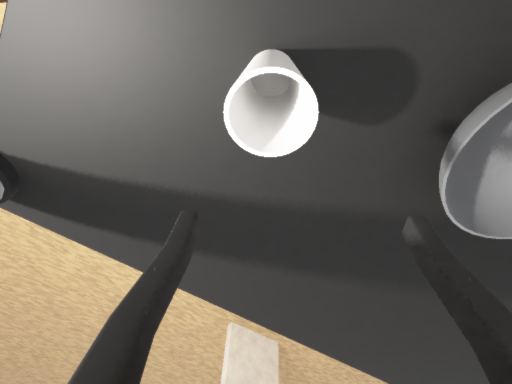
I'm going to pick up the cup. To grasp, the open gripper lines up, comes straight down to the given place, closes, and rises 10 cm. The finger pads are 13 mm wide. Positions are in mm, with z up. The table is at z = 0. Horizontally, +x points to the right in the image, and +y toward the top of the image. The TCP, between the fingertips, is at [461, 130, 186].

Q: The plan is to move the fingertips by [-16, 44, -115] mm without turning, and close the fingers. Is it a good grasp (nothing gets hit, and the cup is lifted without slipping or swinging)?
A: No
